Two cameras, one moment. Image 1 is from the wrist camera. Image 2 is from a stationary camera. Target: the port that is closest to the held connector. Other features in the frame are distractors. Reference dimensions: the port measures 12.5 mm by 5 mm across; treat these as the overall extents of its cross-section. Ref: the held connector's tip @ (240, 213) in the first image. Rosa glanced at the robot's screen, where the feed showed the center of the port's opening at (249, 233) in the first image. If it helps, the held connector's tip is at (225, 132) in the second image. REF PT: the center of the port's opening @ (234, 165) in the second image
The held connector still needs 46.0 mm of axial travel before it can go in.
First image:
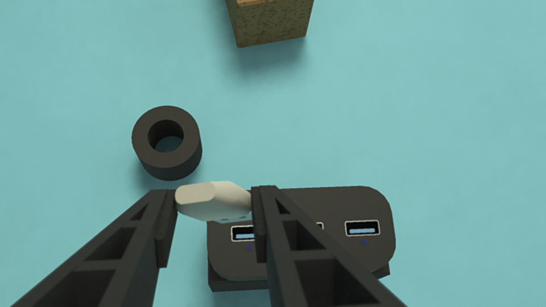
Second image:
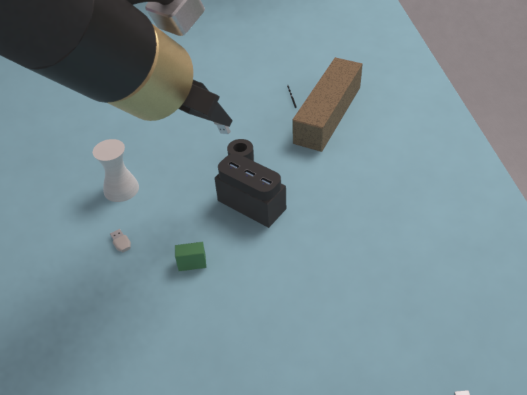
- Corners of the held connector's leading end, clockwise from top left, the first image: (220, 208), (259, 203), (260, 219), (221, 223)
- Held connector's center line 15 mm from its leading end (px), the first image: (219, 204)
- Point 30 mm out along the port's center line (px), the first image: (251, 215)
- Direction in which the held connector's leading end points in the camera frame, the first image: [0.30, 0.28, 0.91]
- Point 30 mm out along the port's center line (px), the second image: (231, 144)
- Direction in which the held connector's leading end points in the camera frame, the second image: [0.35, 0.76, 0.54]
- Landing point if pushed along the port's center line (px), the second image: (229, 165)
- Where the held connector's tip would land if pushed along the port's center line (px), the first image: (239, 241)
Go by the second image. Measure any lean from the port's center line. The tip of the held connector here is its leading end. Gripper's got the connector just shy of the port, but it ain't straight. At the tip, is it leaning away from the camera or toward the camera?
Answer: Toward
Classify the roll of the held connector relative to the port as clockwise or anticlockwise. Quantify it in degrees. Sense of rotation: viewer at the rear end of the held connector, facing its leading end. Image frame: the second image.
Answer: 0°
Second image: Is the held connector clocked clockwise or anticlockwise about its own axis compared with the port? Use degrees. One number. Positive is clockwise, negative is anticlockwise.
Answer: 0
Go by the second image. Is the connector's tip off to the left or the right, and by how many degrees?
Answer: The right, 17°
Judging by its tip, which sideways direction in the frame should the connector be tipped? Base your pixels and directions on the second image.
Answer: Left
